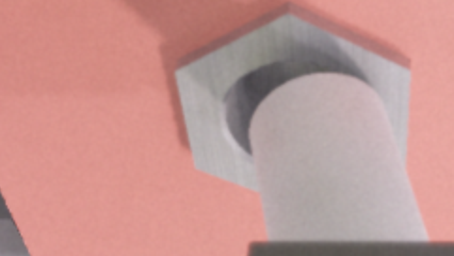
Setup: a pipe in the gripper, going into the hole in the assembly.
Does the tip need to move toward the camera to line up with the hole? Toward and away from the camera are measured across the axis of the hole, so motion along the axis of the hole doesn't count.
No
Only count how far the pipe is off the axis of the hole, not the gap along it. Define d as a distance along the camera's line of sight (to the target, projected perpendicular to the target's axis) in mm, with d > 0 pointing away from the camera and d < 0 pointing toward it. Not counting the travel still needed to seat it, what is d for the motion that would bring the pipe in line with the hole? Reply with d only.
2.8
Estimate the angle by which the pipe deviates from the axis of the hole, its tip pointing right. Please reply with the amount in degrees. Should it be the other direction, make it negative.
-11.4
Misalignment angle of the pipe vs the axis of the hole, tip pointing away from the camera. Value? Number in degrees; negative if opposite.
1.3
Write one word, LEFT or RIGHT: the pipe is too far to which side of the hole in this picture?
RIGHT
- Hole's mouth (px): (297, 122)
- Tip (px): (318, 128)
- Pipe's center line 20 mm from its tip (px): (343, 228)
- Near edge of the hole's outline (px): (299, 65)
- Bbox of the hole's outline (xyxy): [224, 65, 368, 173]
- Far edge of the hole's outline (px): (294, 173)
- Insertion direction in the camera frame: [0.00, -0.76, 0.65]
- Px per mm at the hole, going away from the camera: 4.9
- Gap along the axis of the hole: 4.1 mm
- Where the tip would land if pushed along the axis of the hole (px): (319, 110)
